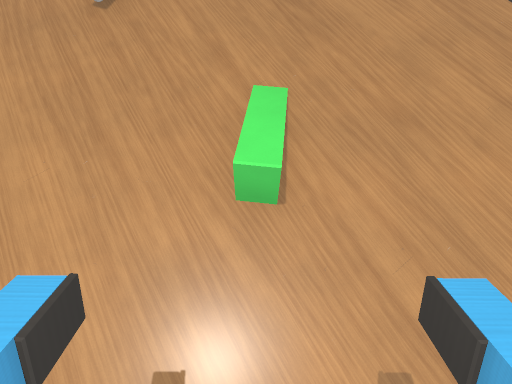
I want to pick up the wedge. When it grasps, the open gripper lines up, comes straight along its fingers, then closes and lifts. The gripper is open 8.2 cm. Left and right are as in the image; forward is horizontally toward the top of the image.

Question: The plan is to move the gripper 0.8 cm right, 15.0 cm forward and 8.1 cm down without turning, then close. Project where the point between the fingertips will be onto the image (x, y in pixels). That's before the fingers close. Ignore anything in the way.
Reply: (265, 92)

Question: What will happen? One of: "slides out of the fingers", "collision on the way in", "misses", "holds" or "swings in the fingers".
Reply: misses

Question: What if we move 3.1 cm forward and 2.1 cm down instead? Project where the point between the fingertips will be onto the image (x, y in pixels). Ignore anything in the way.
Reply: (252, 218)

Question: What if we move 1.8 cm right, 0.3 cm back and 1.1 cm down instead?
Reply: (321, 319)
